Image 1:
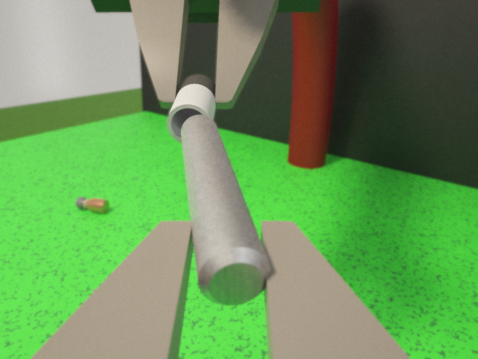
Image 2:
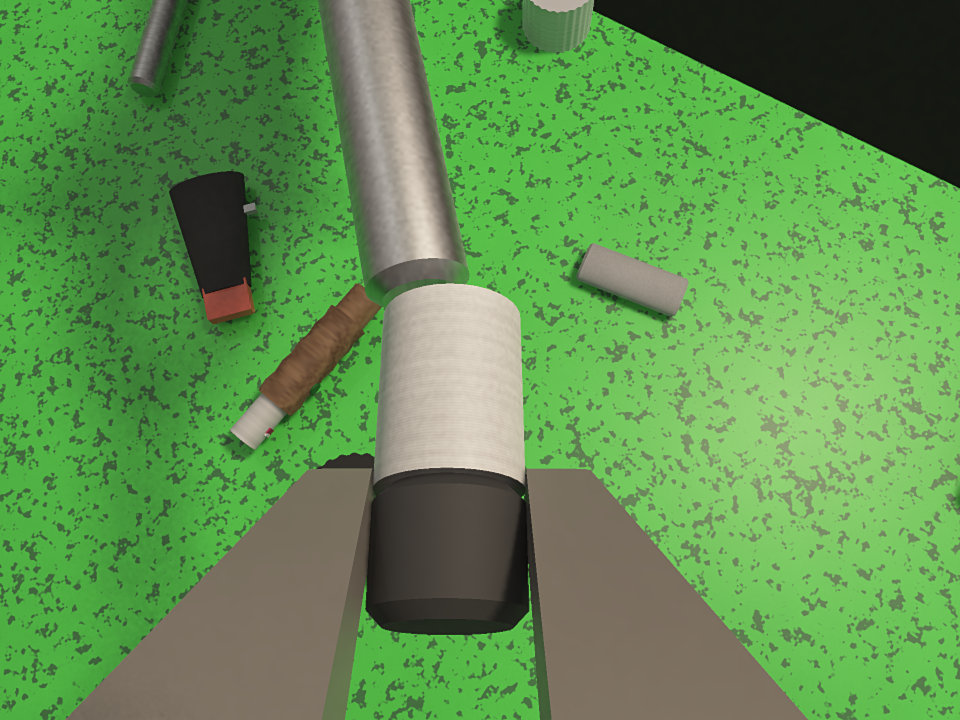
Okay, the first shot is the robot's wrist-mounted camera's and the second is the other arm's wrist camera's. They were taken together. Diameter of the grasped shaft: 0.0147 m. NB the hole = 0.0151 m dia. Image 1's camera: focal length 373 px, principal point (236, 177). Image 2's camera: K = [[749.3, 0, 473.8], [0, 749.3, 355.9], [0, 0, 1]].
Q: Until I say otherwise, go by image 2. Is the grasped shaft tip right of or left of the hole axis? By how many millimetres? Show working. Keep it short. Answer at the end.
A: Leading end at (420, 297), hole at (452, 320)
Gap along the axis ≈ 4.0 mm
Pushed straight in, it lands at (419, 322)
Its miss has a component of 32.7 px left
Scale that way ≈ 7.37 px/mm
Offset = 32.7 / 7.37 = 4.4 mm
=> left, 4.4 mm
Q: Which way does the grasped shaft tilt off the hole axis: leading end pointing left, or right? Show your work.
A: Leading end at (420, 297)
50 mm back along its center line: (367, 19)
If it were straight, that would be at (429, 41)
The difference has a component of 61.0 px left
At about 6.1 px/mm, that's 61.0 / 6.1 = 10.0 mm
Its rear end leans asin(10.0 / 50) = 12° that way, so its leading end points right
=> right
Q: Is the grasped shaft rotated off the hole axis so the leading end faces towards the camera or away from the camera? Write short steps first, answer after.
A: Leading end at (420, 297)
50 mm back along its center line: (367, 19)
If it were straight, that would be at (429, 41)
The difference has a component of 24.6 px towards the camera
At about 5.06 px/mm, that's 24.6 / 5.06 = 4.9 mm
Its rear end leans asin(4.9 / 50) = 6° that way, so its leading end points away from the camera
=> away
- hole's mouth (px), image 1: (189, 125)
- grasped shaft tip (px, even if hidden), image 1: (199, 130)
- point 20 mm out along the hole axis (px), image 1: (182, 148)
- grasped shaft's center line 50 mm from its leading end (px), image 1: (213, 189)
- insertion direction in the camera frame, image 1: [0.03, -0.54, 0.84]
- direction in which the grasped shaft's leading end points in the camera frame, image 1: [-0.17, -0.44, 0.88]
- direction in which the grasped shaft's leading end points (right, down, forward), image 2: [0.19, 0.92, -0.34]
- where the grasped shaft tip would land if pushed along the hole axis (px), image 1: (200, 126)
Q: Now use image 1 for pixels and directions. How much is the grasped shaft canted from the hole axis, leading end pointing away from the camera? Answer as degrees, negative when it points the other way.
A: 9
